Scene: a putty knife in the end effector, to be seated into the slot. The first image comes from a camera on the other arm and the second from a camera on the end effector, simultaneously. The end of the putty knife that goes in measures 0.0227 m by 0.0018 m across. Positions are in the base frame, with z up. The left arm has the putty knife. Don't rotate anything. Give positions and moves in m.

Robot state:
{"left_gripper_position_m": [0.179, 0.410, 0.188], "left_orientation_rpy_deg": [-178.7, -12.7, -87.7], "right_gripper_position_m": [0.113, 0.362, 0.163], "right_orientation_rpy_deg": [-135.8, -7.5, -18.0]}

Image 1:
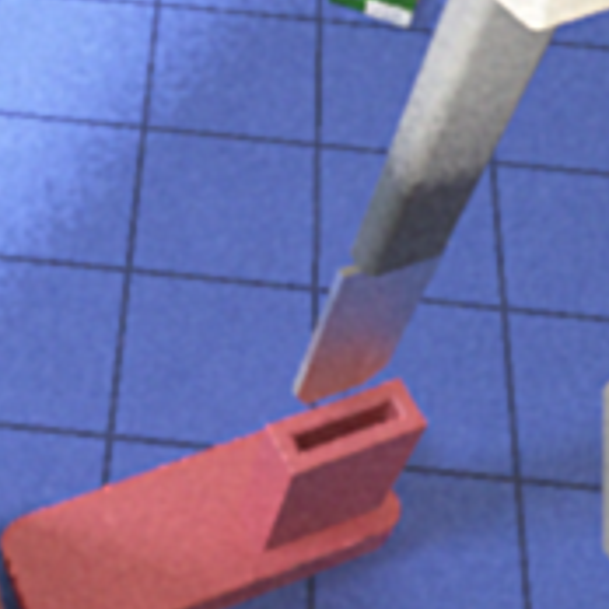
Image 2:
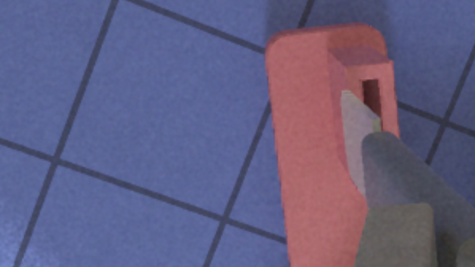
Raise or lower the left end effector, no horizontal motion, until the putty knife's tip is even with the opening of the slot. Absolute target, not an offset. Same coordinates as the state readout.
[0.179, 0.410, 0.188]

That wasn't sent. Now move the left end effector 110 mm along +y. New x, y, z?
[0.179, 0.520, 0.188]
